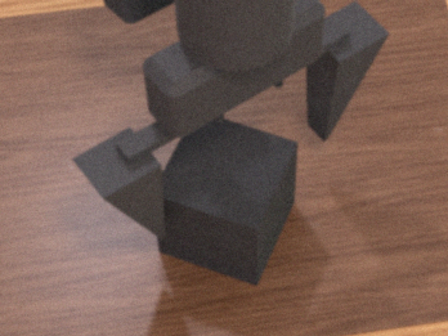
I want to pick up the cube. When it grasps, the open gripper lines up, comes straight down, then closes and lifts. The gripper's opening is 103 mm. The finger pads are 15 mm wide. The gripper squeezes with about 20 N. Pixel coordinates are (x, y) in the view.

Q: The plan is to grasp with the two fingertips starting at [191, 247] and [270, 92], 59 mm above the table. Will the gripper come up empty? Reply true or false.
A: true
